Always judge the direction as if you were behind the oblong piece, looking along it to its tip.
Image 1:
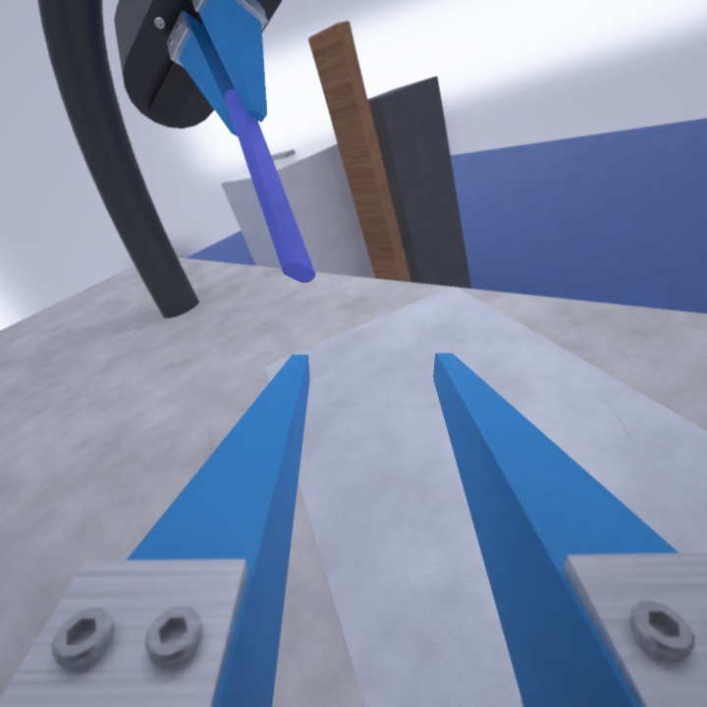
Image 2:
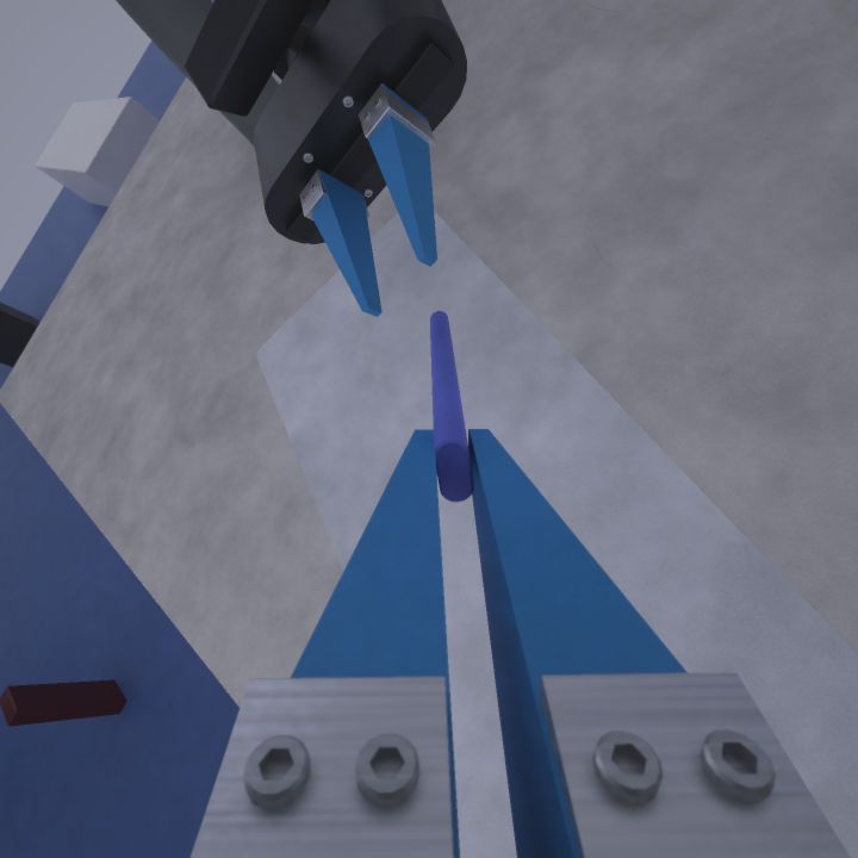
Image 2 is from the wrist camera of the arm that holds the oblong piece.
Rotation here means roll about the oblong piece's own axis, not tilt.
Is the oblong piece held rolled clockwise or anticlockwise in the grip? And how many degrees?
8 degrees anticlockwise
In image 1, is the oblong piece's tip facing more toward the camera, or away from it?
toward
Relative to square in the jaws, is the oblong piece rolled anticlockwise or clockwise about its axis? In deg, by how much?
8 degrees anticlockwise
